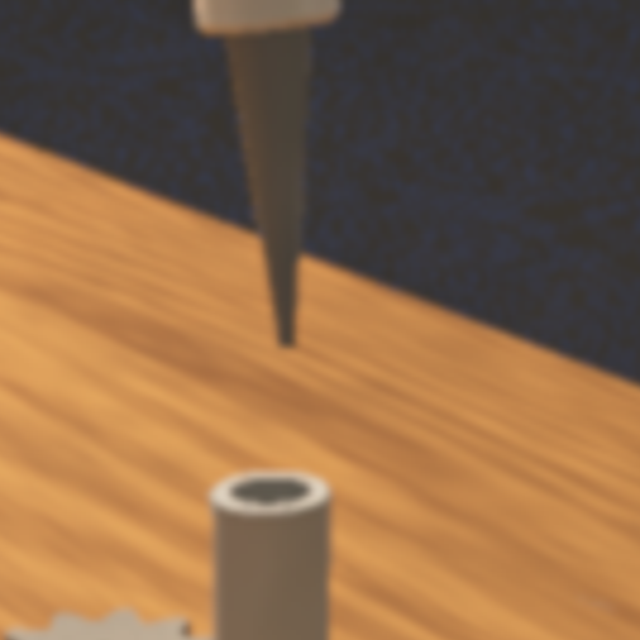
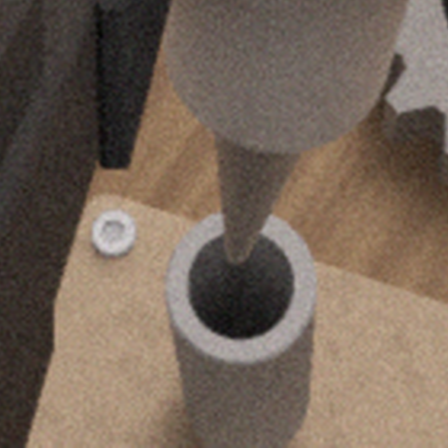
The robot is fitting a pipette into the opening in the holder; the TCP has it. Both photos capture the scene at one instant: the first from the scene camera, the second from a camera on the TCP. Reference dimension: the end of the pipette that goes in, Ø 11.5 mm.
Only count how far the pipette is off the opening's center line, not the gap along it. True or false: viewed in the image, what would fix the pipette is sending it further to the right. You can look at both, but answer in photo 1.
False
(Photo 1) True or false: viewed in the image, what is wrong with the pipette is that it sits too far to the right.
True
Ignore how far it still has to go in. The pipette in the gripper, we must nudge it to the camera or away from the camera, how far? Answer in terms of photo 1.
Away from the camera, 1.1 mm.
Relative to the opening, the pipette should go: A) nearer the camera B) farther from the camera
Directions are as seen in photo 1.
B
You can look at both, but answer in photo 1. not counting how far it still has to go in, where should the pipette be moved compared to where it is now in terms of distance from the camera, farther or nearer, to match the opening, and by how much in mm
farther, 1.1 mm
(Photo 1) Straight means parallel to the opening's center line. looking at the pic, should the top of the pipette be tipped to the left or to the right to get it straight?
right
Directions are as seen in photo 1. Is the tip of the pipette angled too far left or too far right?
Too far right
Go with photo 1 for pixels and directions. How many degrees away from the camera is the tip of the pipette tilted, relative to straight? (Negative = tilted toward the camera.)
-7.3°
